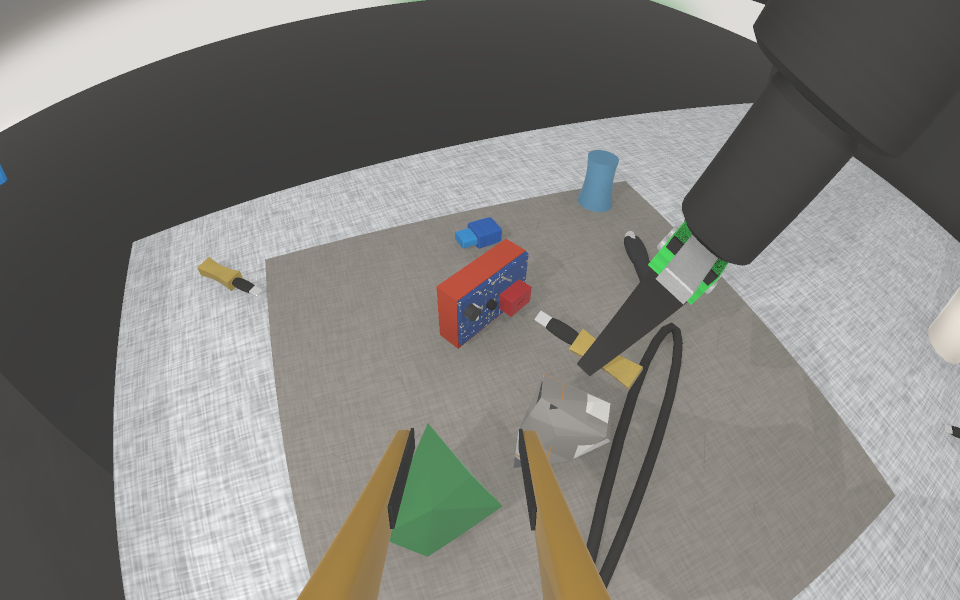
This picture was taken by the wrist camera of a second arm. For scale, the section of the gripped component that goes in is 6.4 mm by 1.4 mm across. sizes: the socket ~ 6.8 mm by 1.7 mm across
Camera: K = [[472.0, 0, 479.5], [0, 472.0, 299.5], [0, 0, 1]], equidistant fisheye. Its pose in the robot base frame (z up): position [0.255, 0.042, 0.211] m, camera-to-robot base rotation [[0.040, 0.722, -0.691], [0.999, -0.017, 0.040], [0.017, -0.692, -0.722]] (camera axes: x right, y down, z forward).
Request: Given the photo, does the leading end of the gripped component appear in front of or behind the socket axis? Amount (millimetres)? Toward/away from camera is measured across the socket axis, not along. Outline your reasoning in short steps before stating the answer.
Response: Tip at (537, 315), socket at (521, 301)
Gap along the axis ≈ 15.9 mm
Pushed straight in, it lands at (515, 300)
Its miss has a component of 5.6 px toward the viewer
Scale that way ≈ 0.71 px/mm
Offset = 5.6 / 0.71 = 7.9 mm
Answer: In front, 7.9 mm
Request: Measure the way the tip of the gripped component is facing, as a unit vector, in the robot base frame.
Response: [-0.70, -0.71, 0.00]
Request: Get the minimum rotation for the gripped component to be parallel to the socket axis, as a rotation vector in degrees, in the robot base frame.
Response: [0, 0, -1]
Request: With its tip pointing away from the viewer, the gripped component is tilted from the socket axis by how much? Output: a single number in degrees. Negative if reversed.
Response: -1
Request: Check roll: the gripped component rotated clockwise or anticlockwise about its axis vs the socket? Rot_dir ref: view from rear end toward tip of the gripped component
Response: Anticlockwise
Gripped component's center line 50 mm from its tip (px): (614, 365)
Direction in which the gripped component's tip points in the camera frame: [-0.74, -0.49, 0.46]
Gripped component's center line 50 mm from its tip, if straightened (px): (613, 365)
